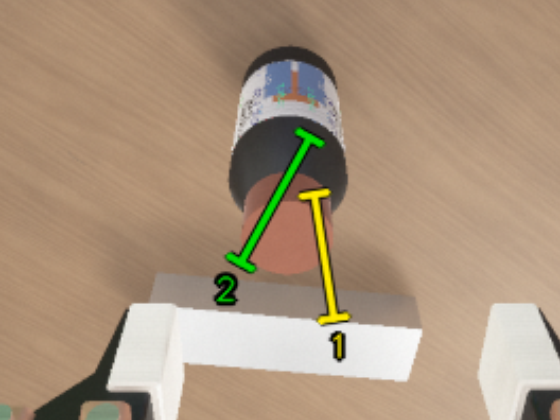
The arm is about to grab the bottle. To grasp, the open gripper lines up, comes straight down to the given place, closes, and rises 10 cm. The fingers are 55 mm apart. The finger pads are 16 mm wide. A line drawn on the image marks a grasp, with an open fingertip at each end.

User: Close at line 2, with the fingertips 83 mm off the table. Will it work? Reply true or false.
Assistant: true
